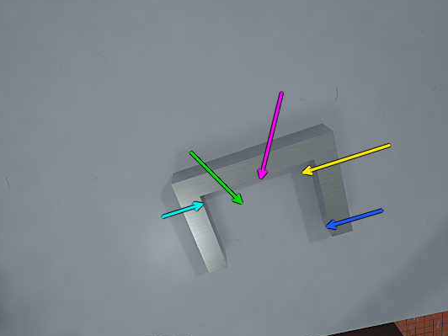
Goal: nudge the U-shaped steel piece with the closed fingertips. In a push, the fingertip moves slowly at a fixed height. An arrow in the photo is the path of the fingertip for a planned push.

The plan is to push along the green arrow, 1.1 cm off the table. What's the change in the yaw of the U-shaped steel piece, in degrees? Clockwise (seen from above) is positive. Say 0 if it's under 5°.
-23
